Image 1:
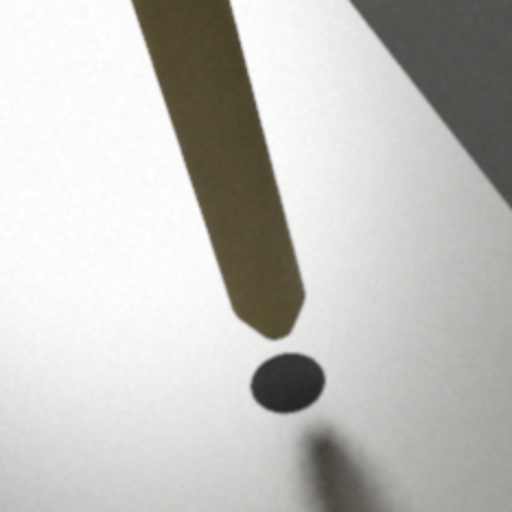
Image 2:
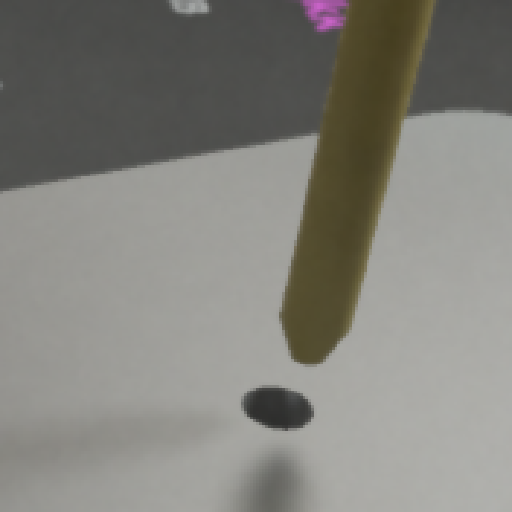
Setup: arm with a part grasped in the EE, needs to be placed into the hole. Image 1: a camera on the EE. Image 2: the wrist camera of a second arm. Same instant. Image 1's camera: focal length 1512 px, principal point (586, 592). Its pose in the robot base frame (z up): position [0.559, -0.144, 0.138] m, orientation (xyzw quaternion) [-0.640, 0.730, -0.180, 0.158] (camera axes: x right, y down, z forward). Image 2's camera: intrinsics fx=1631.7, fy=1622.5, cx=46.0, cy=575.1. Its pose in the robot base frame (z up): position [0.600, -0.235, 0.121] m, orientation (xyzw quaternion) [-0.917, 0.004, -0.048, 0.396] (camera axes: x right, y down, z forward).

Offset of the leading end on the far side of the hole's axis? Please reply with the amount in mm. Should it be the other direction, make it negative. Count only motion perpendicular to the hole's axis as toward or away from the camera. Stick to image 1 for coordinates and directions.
+1.3
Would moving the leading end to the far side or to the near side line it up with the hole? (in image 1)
near side
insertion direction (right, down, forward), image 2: [-0.08, 0.73, 0.68]
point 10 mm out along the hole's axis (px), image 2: (301, 304)
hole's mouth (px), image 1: (287, 382)
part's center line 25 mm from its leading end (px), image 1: (200, 67)
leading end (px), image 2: (307, 355)
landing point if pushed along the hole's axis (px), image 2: (294, 409)
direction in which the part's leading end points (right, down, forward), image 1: [0.00, 0.47, 0.88]
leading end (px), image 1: (276, 326)
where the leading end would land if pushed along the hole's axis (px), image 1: (288, 368)
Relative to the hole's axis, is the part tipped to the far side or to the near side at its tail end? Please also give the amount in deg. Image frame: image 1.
0 degrees
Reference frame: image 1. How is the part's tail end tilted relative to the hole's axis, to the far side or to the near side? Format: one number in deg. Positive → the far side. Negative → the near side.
0
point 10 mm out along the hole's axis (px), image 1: (263, 300)
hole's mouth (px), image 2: (277, 407)
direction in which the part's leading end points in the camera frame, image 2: [-0.08, 0.73, 0.68]
